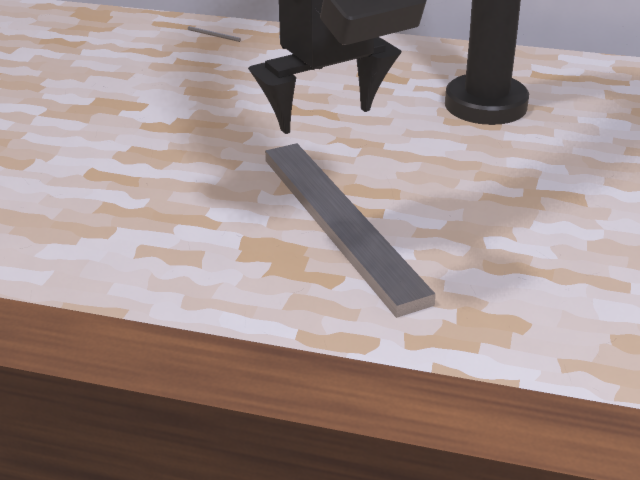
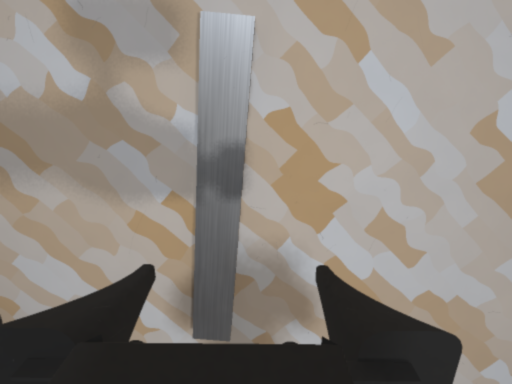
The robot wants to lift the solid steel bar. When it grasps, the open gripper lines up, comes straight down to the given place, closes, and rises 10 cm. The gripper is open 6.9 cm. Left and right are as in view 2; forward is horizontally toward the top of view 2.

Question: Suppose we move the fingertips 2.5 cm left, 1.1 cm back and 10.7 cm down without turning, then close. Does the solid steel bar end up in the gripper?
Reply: Yes.

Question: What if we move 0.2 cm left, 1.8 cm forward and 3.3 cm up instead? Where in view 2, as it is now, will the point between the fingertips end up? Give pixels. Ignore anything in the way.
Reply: (220, 285)

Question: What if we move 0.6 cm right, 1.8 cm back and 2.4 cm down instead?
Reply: (251, 274)

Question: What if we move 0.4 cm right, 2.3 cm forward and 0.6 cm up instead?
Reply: (243, 230)

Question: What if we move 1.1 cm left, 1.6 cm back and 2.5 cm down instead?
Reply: (219, 270)

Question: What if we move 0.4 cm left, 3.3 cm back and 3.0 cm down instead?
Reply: (234, 290)

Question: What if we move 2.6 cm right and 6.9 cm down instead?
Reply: (282, 211)

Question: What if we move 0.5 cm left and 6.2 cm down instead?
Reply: (234, 215)
